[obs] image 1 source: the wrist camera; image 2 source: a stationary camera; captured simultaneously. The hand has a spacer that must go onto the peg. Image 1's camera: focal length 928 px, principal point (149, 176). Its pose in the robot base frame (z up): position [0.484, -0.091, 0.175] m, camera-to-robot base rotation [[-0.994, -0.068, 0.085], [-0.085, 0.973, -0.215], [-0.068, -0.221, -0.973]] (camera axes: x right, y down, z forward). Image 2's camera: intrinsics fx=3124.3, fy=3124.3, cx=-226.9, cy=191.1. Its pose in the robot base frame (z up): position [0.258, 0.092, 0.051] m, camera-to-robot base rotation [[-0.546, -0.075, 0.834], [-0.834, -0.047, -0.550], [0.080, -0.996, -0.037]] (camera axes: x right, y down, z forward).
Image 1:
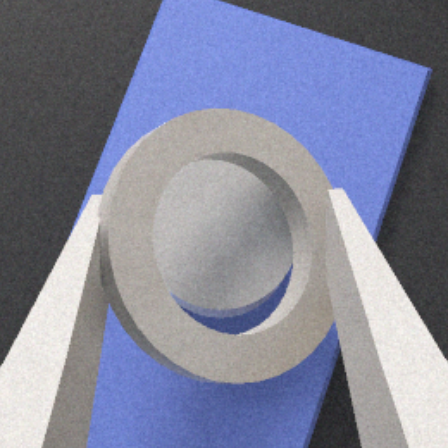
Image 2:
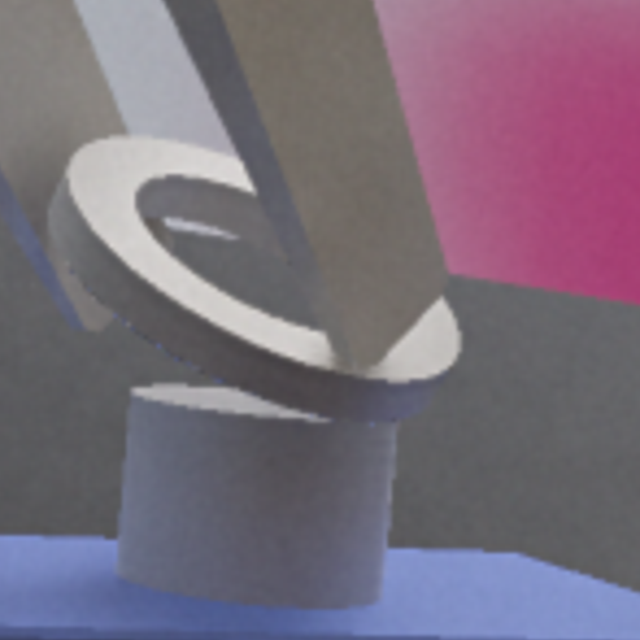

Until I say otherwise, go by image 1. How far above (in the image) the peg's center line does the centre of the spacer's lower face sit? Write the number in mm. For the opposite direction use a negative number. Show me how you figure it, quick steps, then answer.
Lower end at (218, 246), peg at (219, 230)
Gap along the axis ≈ 10.3 mm
Pushed straight on, it lands at (218, 255)
Its miss has a component of 24.7 px down in the image
Scale that way ≈ 6.0 px/mm
Offset = 24.7 / 6.0 = 4.1 mm
So: -4.1

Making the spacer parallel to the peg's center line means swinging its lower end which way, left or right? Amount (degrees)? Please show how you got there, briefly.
Lower end at (218, 246)
10 mm back along its center line: (252, 237)
If it were straight, that would be at (219, 236)
The difference has a component of 34.1 px right
At about 6.98 px/mm, that's 34.1 / 6.98 = 4.9 mm
Its upper end leans asin(4.9 / 10) = 29° that way, so its lower end points left
So: Right, 29 degrees
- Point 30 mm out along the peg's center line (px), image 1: (220, 194)
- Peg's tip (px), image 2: (263, 402)
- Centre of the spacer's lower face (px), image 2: (241, 296)
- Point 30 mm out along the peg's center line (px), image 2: (290, 97)
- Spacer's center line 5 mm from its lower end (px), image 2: (263, 254)
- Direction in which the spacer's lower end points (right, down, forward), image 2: [-0.37, 0.83, 0.42]
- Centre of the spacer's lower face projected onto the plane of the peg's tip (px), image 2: (232, 402)
